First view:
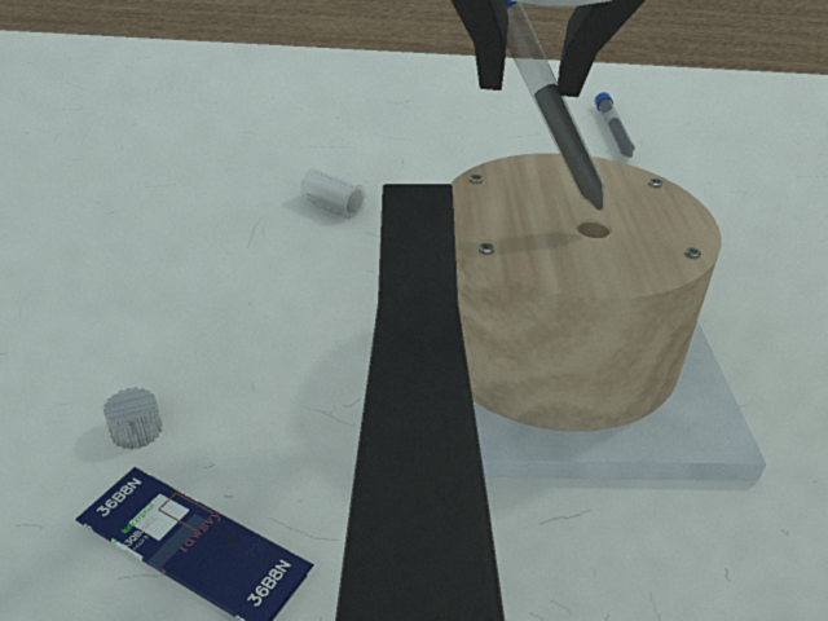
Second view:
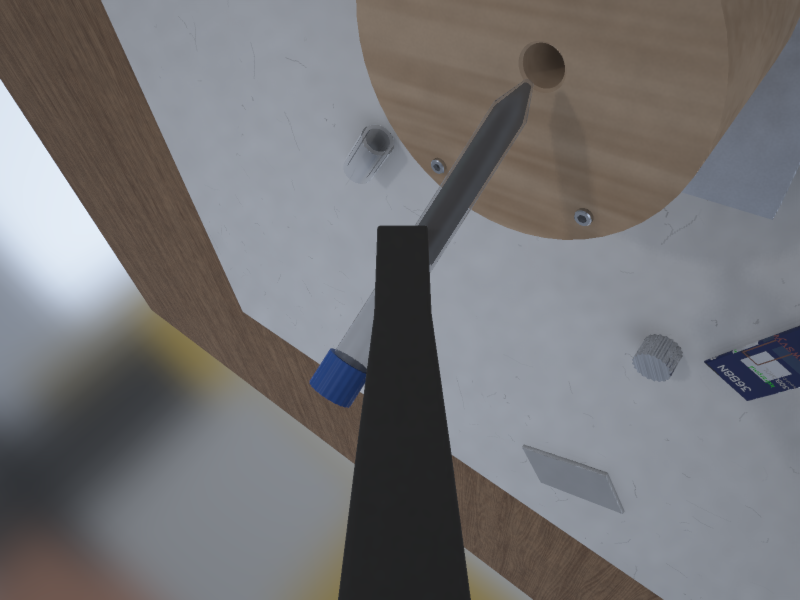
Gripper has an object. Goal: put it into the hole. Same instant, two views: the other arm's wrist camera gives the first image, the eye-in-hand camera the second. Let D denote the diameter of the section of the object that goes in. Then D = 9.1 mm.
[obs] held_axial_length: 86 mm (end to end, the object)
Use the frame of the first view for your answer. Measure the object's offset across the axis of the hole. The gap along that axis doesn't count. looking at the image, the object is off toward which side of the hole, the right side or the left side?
the right side
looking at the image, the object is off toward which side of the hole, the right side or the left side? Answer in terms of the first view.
the right side
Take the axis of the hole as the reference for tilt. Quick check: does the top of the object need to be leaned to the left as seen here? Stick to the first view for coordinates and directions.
No.
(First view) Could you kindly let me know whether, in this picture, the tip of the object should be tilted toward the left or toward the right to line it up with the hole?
The tip should be tilted toward the left.
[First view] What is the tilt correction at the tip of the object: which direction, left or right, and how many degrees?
Left, 32°
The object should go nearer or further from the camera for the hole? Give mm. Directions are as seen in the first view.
Further, 1 mm.
